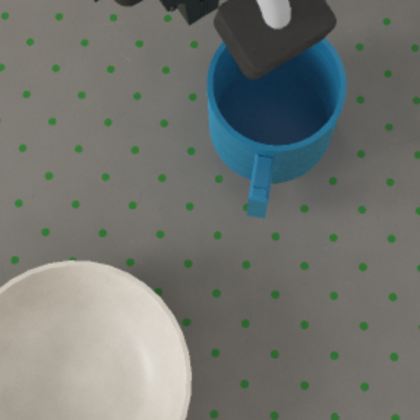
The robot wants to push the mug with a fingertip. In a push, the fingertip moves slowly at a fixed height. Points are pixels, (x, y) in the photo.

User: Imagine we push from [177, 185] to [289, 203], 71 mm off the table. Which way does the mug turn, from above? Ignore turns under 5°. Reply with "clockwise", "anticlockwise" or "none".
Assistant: anticlockwise

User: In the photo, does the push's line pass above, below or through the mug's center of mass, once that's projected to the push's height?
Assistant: Below it

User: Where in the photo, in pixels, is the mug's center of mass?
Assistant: [271, 116]
